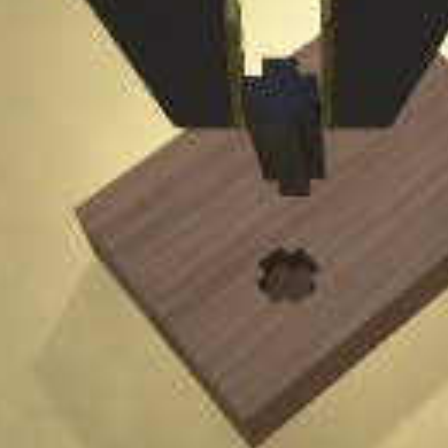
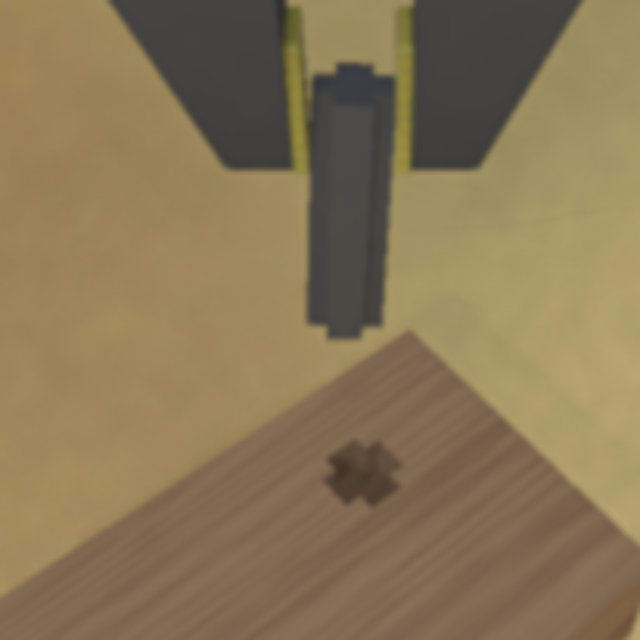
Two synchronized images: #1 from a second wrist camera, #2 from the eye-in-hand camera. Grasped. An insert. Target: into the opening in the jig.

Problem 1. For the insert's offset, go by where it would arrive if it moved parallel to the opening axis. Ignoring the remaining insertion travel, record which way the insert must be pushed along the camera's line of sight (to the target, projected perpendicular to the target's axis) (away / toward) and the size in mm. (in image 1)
Toward, 2 mm
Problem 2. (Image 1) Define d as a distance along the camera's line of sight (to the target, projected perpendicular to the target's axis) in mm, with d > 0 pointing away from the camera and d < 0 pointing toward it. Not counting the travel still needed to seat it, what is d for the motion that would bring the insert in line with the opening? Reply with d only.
-2
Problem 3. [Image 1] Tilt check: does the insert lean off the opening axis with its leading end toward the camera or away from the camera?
Away
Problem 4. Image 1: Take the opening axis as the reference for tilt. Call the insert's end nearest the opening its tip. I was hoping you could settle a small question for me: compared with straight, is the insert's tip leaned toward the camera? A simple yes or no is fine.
No
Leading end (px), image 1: (295, 166)
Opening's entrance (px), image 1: (287, 275)
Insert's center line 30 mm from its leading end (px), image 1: (279, 94)
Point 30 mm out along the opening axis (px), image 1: (280, 199)
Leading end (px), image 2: (344, 314)
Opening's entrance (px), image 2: (363, 472)
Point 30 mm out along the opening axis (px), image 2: (365, 335)
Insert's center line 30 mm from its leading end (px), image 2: (353, 91)
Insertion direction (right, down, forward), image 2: [-0.02, 0.71, 0.70]
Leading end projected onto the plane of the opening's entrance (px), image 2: (344, 485)
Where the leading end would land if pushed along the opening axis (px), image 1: (302, 263)
